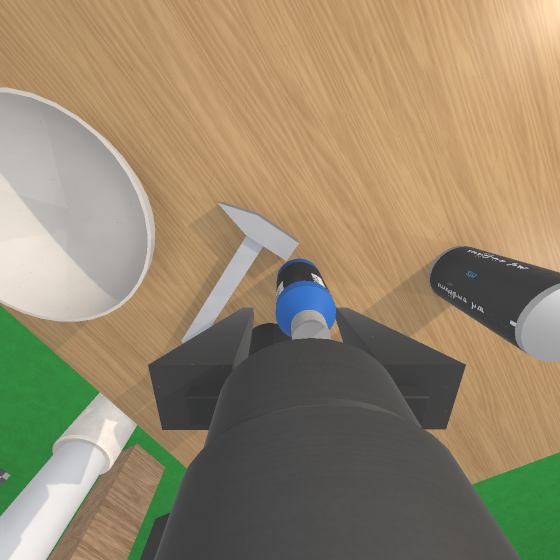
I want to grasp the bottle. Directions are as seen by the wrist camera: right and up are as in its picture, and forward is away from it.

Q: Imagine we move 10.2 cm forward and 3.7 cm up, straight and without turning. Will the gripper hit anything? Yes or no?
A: Yes

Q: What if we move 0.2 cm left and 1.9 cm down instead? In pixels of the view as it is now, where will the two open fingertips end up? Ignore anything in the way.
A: (250, 340) and (332, 340)

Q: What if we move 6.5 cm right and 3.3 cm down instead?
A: (351, 361) and (433, 361)

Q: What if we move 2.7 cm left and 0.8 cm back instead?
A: (209, 314) and (296, 314)

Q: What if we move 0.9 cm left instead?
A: (240, 312) and (322, 312)

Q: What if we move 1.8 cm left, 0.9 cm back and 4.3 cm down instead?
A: (223, 382) and (310, 382)

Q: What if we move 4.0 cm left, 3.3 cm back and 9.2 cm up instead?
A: (172, 150) and (274, 150)

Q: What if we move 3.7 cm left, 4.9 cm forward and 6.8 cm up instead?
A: (217, 227) and (280, 227)

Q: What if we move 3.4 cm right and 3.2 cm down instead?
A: (303, 361) and (385, 361)
